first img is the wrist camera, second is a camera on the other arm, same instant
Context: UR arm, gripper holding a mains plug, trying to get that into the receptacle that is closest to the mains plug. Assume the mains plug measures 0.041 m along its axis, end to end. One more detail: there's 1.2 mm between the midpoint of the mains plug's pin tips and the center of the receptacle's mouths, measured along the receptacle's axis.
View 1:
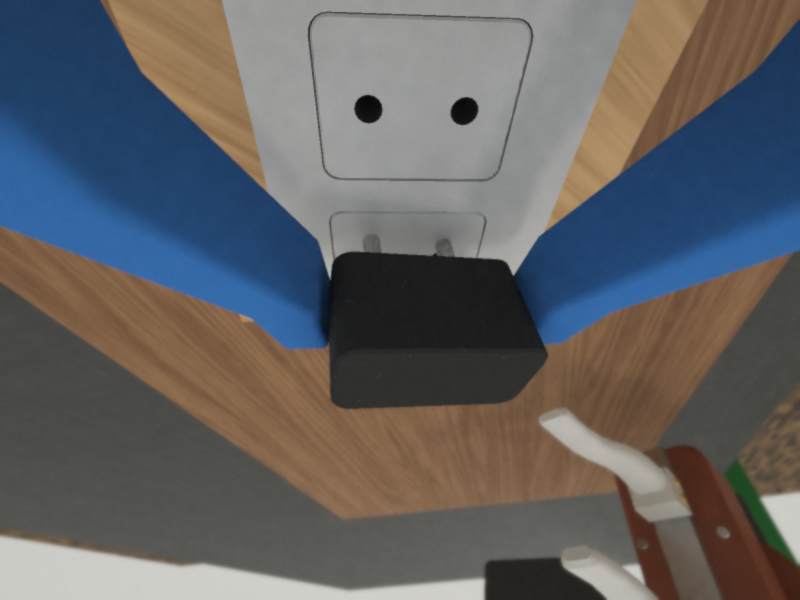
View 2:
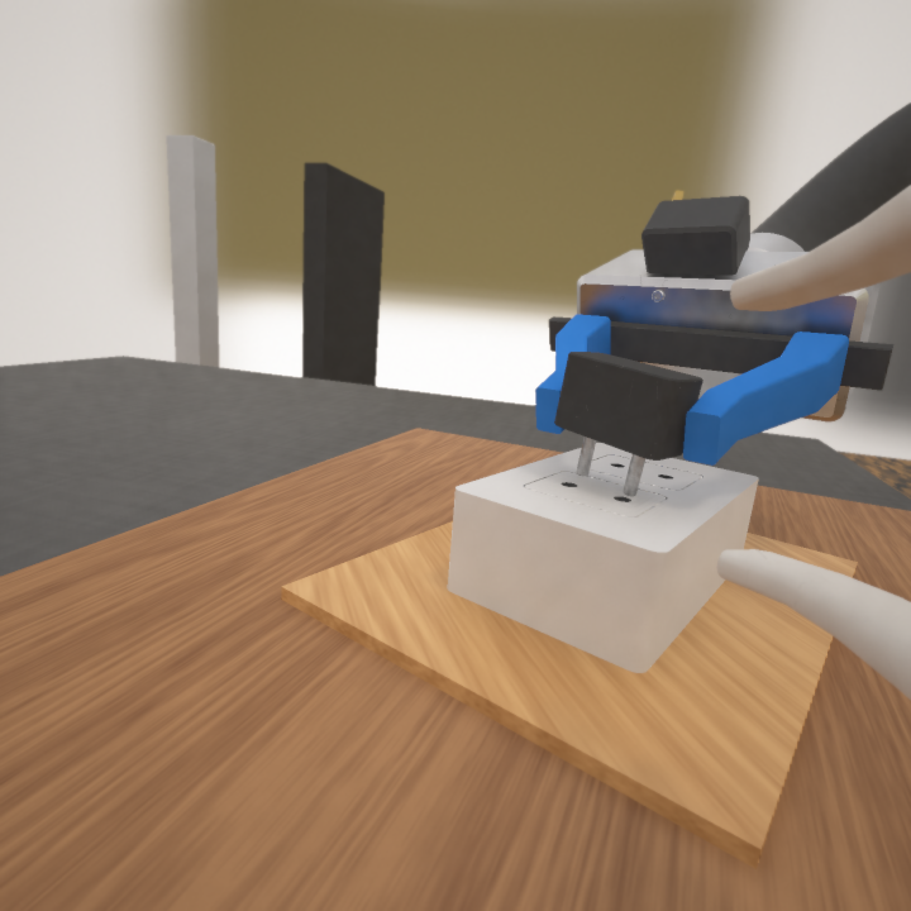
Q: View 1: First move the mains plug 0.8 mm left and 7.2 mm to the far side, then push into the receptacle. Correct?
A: No. Tilt the mains plug's rear end 5° left, pivoting on its tip. Turn it 9° counterclockwise, as seen from its rear end. Then make that move, and slide it straight in.

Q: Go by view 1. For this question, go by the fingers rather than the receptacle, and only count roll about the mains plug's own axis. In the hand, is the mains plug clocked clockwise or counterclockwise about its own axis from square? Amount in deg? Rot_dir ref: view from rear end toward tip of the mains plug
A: Clockwise, 10°

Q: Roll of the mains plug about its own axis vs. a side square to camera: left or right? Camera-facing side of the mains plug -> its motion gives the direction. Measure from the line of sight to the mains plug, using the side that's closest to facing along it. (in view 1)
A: Right
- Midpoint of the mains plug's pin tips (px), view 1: (407, 241)
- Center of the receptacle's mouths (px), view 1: (405, 259)
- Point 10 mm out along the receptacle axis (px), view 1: (408, 285)
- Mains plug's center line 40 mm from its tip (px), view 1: (437, 378)
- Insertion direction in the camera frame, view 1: [-0.04, -0.76, 0.65]
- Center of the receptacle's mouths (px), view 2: (595, 491)
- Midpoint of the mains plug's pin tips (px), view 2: (604, 484)
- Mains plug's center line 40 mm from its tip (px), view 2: (633, 367)
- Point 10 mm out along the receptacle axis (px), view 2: (599, 462)
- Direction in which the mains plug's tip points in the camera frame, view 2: [-0.15, 0.94, 0.31]
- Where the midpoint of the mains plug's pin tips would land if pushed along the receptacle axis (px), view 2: (604, 487)
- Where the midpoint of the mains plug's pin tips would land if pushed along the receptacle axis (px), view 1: (407, 238)

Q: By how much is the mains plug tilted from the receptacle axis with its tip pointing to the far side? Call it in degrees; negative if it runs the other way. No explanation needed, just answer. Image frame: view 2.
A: 2

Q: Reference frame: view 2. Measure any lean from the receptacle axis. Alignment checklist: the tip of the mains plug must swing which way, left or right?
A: right
